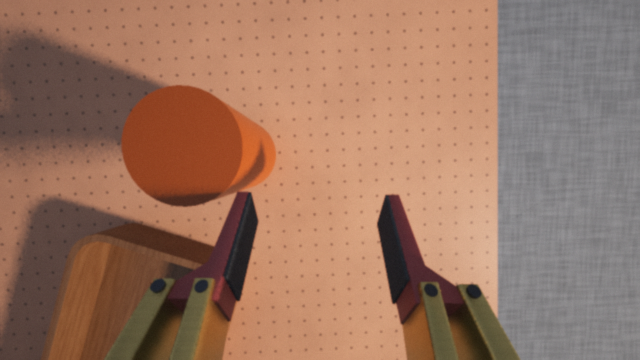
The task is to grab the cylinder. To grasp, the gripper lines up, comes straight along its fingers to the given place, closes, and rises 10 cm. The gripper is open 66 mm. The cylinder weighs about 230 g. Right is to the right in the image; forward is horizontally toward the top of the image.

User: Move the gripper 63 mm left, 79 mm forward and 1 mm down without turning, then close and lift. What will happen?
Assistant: It slips out as the fingers close.

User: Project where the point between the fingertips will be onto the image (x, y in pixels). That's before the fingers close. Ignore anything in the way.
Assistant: [195, 54]
